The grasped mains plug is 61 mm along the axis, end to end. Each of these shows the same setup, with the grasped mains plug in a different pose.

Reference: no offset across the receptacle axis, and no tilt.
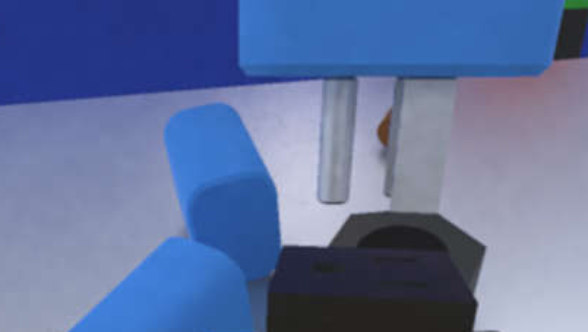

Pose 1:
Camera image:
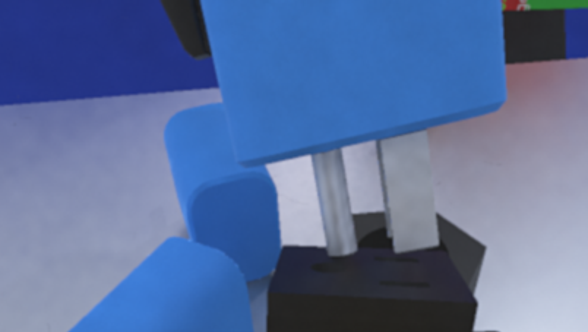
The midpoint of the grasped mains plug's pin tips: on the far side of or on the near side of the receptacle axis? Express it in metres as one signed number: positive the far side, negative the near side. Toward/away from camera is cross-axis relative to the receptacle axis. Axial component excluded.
+0.0058
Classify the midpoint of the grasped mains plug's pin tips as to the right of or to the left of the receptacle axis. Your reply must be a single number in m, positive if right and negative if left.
+0.0017
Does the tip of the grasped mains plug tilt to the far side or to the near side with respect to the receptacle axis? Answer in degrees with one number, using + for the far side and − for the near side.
-2
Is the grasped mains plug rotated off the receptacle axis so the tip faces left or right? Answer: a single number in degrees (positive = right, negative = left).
+14
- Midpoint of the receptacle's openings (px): [366, 269]

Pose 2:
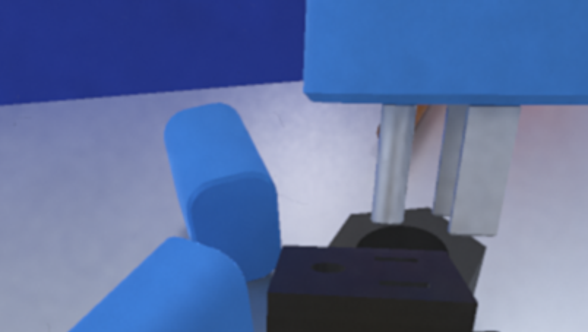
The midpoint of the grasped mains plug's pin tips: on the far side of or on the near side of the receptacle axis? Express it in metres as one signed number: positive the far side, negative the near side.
+0.0025
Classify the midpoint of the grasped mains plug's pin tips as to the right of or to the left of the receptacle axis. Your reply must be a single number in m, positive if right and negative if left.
+0.0081
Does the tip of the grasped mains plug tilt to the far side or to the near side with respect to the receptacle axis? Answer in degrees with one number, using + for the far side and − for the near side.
0
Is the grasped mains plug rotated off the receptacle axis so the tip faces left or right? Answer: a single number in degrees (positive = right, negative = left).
0
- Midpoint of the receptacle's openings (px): [366, 269]

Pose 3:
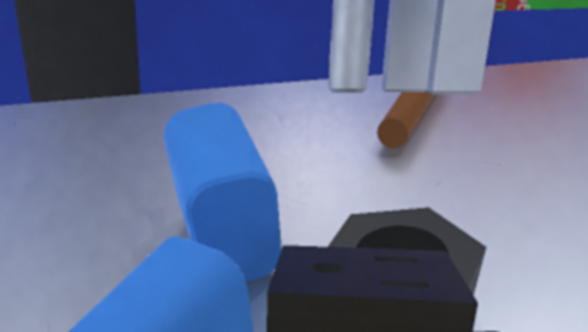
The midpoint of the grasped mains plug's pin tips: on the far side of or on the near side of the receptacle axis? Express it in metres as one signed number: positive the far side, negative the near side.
-0.0053
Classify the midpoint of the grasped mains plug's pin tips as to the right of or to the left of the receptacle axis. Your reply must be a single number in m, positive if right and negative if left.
+0.0009
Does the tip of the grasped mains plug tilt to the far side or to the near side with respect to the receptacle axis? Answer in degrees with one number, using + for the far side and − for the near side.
0
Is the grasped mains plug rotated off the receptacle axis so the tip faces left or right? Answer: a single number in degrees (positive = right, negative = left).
0
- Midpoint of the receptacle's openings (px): [366, 269]

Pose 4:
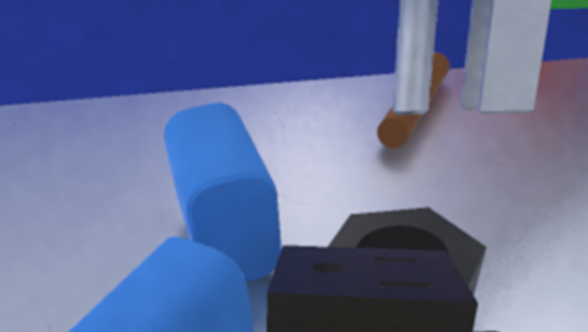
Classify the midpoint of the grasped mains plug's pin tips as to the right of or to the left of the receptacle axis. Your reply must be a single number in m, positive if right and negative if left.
+0.0097
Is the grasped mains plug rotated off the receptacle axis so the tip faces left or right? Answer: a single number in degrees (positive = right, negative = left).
+2
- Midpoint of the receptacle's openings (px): [366, 269]

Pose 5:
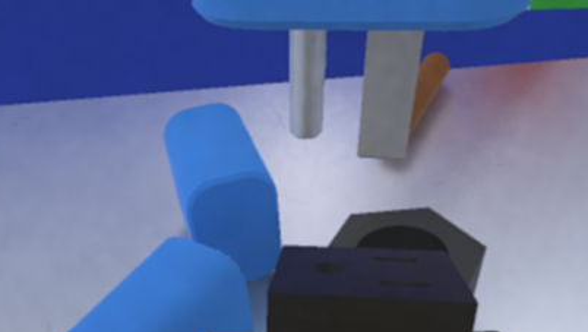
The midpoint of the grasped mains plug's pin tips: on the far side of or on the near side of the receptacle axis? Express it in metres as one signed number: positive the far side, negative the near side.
+0.0011
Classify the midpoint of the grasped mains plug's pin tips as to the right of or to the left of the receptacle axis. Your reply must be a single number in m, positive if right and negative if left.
-0.0046
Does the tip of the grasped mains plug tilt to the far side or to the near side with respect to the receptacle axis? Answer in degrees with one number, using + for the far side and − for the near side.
+19
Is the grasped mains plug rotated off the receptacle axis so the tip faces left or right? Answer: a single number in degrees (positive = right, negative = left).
0
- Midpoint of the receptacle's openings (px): [366, 269]
